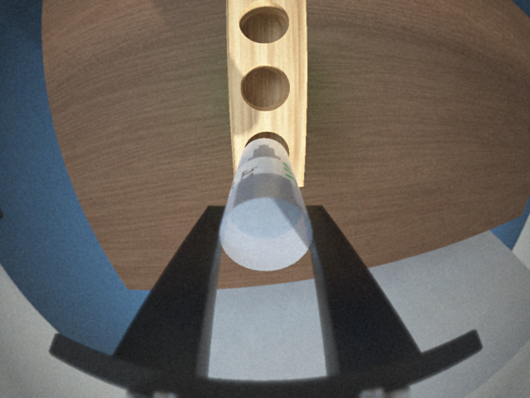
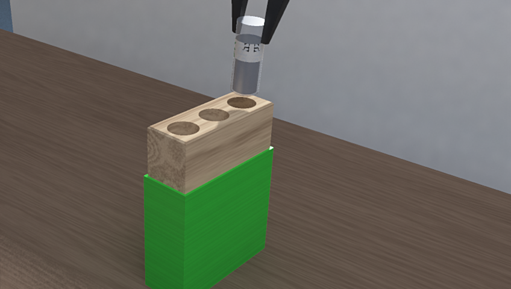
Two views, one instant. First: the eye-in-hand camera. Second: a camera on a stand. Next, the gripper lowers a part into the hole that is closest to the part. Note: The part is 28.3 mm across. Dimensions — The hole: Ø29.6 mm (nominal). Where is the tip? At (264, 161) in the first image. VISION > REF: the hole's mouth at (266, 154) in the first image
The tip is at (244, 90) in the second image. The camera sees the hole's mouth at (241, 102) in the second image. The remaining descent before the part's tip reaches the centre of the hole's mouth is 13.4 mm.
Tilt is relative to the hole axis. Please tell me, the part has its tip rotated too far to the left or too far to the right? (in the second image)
Too far to the left.
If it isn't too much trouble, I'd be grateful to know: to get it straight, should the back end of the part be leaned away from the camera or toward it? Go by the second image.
Away
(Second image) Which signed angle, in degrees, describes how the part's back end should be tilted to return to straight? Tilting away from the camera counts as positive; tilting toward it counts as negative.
+2°
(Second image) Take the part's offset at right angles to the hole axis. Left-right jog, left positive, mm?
1.9 mm
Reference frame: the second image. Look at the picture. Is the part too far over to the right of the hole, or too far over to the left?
right
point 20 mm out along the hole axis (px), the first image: (268, 164)
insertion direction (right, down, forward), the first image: [-0.06, -0.47, 0.88]
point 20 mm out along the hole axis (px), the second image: (242, 84)
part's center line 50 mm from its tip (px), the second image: (249, 42)
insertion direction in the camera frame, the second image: [-0.07, 0.89, 0.45]
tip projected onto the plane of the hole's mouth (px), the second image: (243, 103)
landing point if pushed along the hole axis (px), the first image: (263, 154)
